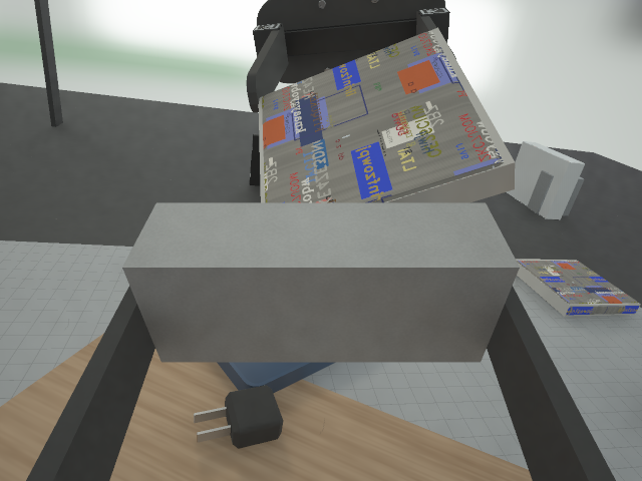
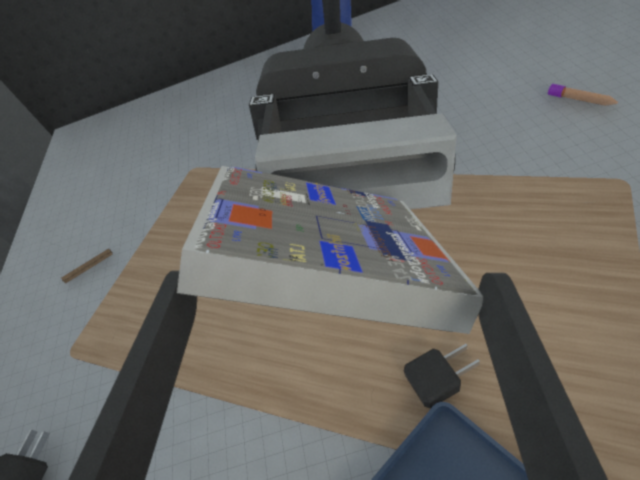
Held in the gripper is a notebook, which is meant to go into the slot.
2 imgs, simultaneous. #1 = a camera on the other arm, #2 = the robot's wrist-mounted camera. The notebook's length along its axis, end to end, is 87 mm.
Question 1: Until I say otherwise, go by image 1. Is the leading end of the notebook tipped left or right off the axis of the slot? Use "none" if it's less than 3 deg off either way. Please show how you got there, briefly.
Leading end at (383, 216)
50 mm back along its center line: (359, 126)
If it were straight, that would be at (369, 148)
The difference has a component of 9.0 px left
At about 2.37 px/mm, that's 9.0 / 2.37 = 3.8 mm
Its back end leans asin(3.8 / 50) = 4° that way, so its leading end points right
Answer: right

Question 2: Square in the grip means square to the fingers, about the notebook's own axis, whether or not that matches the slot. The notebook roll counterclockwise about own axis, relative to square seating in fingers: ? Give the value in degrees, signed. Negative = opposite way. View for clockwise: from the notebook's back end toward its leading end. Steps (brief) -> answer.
Across its leading end, its midline runs from (268, 251) to (512, 177)
Square in the fingers, that would run from (259, 235) to (508, 198)
So it's rolled about 14° clockwise
Answer: -14

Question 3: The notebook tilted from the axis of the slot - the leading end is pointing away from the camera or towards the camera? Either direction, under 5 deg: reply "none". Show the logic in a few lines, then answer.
Leading end at (383, 216)
50 mm back along its center line: (359, 126)
If it were straight, that would be at (369, 148)
The difference has a component of 24.9 px towards the camera
At about 2.16 px/mm, that's 24.9 / 2.16 = 11.5 mm
Its back end leans asin(11.5 / 50) = 13° that way, so its leading end points away from the camera
Answer: away

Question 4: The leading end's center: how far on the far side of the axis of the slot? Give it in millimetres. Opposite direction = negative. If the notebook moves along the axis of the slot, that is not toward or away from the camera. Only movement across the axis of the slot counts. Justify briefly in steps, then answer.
Image 1: leading end at (383, 216), slot at (320, 238)
Image 2: leading end at (314, 197), slot at (356, 175)
Let g be the gap along the axis, d the offset away from image 1's camera, and s the offset to the right in image 1
s ≈ 21.0 mm
In image 1 it looks 7.6 mm out along the axis: 0.63 g - 0.77 d + 0.1 s = 7.6
In image 2 it looks 6.3 mm out along the axis: 0.49 g + 0.85 d - 0.19 s = 6.3
Solving: g = 13.8 mm, d = 4.1 mm
Answer: 4.1

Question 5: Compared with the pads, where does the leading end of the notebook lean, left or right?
right

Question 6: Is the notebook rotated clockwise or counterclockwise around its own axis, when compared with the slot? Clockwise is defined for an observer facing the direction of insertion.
clockwise
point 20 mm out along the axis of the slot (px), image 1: (320, 202)
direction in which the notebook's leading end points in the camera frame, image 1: [0.10, 0.79, -0.61]
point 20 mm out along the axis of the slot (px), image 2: (360, 197)
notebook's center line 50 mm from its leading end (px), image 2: (325, 241)
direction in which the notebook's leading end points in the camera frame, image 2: [-0.10, -0.41, 0.91]
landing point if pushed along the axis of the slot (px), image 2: (313, 183)
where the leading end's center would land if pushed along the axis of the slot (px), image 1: (387, 242)

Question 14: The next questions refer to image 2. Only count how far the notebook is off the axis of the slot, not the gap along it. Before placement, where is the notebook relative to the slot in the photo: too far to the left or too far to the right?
It's too far to the left.

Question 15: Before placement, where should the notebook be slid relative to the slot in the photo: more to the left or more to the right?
It should be slid more to the right.
